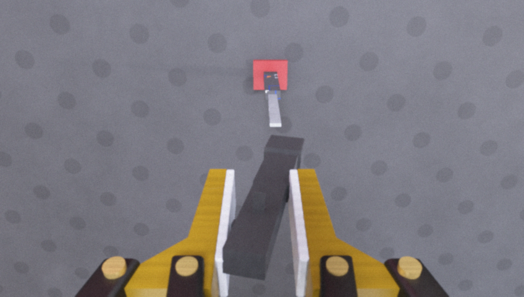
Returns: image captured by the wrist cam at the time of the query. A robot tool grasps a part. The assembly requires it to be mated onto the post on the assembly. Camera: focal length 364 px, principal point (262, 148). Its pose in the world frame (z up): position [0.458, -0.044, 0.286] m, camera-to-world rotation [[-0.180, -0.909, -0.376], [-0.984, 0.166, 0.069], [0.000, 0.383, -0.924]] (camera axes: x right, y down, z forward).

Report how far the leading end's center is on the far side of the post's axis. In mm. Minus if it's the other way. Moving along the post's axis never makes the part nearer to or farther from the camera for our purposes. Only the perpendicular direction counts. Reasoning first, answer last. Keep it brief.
Leading end at (286, 147), post at (275, 124)
Gap along the axis ≈ 33.8 mm
Pushed straight on, it lands at (282, 120)
Its miss has a component of 3.8 px towards the camera
Scale that way ≈ 2.02 px/mm
Offset = 3.8 / 2.02 = 1.9 mm
So: -1.9

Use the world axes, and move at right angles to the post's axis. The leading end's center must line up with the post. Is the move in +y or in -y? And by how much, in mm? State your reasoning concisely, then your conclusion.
Move right ≈ -3.5 mm, along [-0.03, -1.00, 0.00]
Move away from the camera ≈ 1.9 mm, along [-1.00, 0.03, 0.00]
y: -3.5 × -1.0 + 1.9 × 0.03 = 3.6 mm
So: 3.6 mm +y

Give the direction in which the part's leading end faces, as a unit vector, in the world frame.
[-0.03, -0.20, -0.98]

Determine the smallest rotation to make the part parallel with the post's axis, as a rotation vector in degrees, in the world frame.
[12, -1, 0]

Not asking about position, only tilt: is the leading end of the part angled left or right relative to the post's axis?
Right

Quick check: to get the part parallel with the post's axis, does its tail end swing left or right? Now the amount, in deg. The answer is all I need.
12° right

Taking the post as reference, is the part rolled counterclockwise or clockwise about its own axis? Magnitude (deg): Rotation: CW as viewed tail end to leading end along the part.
2° clockwise

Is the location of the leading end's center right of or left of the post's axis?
Right

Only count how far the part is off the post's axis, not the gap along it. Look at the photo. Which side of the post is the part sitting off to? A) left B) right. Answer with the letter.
B
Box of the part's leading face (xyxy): [269, 134, 305, 160]
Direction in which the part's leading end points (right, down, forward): [0.20, -0.38, 0.90]
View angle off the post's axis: 19°
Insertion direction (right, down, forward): [0.00, -0.38, 0.92]
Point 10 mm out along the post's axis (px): (276, 132)
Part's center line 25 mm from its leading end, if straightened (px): (291, 177)
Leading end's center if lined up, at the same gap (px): (278, 153)
